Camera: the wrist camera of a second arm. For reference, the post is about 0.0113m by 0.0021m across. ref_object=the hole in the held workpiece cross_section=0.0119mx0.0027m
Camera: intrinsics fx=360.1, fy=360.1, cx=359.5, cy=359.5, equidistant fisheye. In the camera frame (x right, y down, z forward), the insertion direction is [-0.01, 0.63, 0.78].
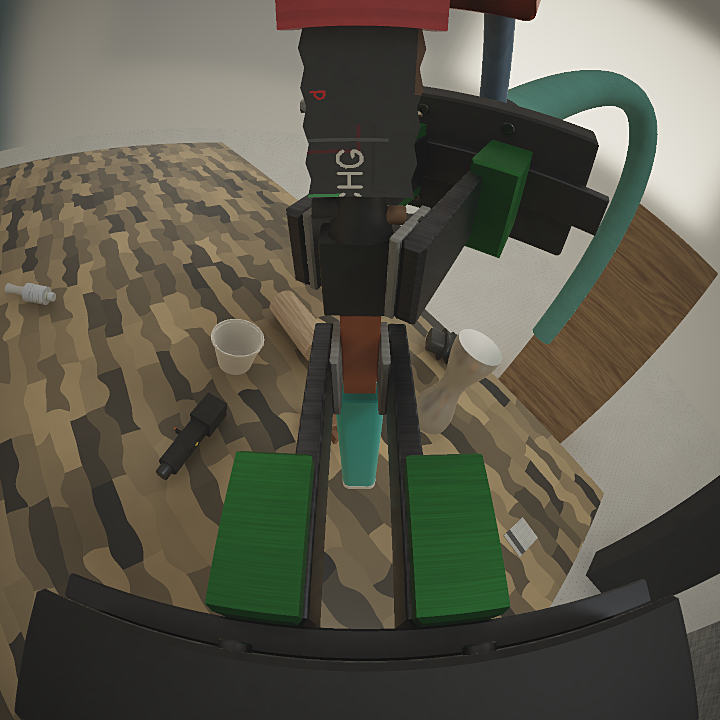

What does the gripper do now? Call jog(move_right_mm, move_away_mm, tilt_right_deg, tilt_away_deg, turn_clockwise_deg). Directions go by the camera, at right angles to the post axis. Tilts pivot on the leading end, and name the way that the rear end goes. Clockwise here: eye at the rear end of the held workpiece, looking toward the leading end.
jog(0.1, 0.0, 0, 0, 0)
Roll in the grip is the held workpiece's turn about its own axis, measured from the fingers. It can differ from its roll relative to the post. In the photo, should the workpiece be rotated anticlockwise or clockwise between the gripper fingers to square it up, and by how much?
It should be rotated 29° clockwise between the fingers.
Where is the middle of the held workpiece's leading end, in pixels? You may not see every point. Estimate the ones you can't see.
[360, 304]
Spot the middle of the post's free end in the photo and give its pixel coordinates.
[360, 313]
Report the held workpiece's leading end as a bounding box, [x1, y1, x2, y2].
[323, 292, 396, 317]
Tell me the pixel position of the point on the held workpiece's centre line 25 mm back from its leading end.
[360, 221]
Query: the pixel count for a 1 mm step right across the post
3.7
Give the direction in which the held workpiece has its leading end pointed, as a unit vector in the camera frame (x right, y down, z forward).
[0.00, 0.63, 0.78]
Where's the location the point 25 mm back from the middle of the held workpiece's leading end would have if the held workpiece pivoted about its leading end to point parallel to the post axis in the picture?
[360, 221]
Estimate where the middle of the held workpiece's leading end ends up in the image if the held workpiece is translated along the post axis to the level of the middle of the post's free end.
[360, 313]
